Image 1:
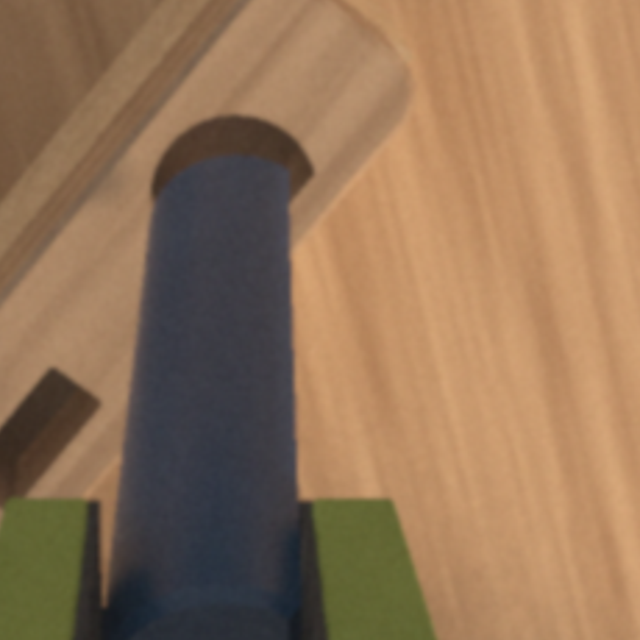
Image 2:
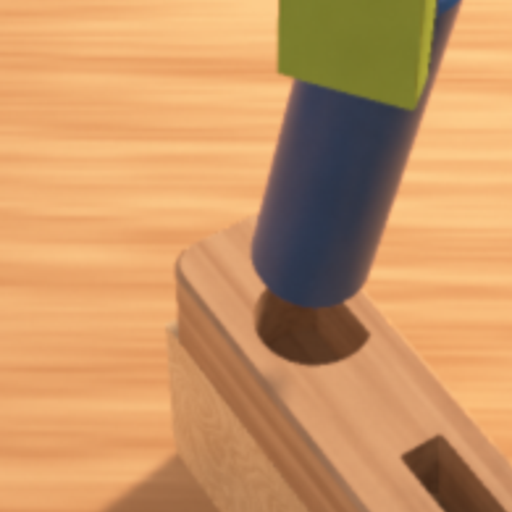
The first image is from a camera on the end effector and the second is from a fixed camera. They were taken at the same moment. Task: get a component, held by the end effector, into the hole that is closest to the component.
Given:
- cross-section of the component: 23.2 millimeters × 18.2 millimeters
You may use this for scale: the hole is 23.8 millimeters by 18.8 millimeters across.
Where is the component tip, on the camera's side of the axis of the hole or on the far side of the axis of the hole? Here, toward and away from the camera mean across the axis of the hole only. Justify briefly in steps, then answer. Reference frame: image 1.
Image 1: tip at (236, 230), hole at (234, 196)
Image 2: tip at (310, 258), hole at (314, 316)
Let g be the gap along the axis, d the offset away from image 1's camera, and s the offset to the right in image 1
s ≈ -0.6 mm
In image 1 it looks 4.4 mm out along the axis: 0.28 g + 0.96 d = 4.4
In image 2 it looks 10.9 mm out along the axis: 0.62 g - 0.09 d + 0.78 s = 10.9
Solving: g = 18.2 mm, d = -0.7 mm
=> Camera's side

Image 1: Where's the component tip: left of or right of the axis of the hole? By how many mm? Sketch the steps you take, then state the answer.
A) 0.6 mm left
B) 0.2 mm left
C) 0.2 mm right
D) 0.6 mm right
Tip at (236, 230), hole at (234, 196)
Gap along the axis ≈ 18.3 mm
Pushed straight in, it lands at (229, 192)
Its miss has a component of 4.4 px left
Scale that way ≈ 7.11 px/mm
Offset = 4.4 / 7.11 = 0.6 mm
=> A

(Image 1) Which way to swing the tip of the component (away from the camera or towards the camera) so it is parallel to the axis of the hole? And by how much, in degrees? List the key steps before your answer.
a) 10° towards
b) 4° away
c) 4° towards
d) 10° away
Tip at (236, 230)
50 mm back along its center line: (231, 449)
If it were straight, that would be at (264, 371)
The difference has a component of 73.7 px away from the camera
At about 8.76 px/mm, that's 73.7 / 8.76 = 8.4 mm
Its rear end leans asin(8.4 / 50) = 10° that way, so its tip points towards the camera
=> d

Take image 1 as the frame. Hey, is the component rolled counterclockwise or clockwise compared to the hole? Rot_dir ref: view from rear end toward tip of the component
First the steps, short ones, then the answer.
Across its tip, its midline runs from (176, 229) to (296, 231)
Matched to the hole, that would run from (189, 196) to (282, 264)
So it's rolled about 39° counterclockwise
=> Counterclockwise

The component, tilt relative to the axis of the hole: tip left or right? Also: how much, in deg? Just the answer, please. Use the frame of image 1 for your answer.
Right, 6°

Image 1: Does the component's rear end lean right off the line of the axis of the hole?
No
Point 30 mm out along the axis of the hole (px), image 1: (248, 262)
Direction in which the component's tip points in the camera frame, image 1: [0.03, -0.44, 0.90]
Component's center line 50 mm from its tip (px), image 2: (357, 101)
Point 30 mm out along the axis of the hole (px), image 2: (315, 215)
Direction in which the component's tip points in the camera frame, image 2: [-0.18, 0.61, 0.77]
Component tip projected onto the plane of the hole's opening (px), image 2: (309, 318)

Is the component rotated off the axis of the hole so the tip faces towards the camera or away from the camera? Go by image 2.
Away

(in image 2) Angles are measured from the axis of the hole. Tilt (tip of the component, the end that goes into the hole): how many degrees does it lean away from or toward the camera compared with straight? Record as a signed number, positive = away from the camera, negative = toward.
7°
